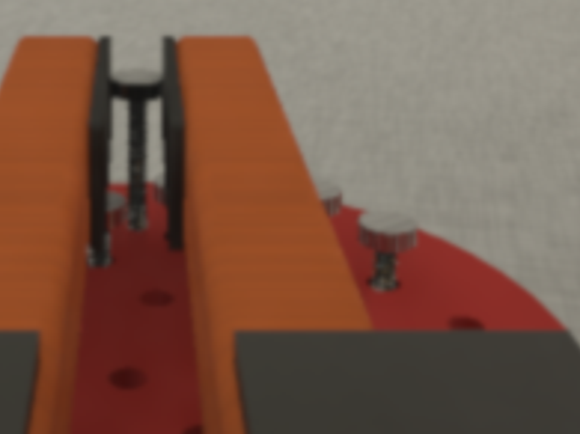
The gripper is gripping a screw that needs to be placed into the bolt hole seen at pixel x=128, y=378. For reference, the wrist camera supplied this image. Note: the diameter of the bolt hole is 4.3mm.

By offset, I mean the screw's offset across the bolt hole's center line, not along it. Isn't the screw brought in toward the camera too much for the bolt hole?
No

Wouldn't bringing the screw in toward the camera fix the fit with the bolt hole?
Yes

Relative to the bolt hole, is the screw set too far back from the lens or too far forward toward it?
Too far back from the lens, 37.2 mm.

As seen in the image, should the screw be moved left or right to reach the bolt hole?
Left

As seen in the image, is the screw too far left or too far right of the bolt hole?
Too far right
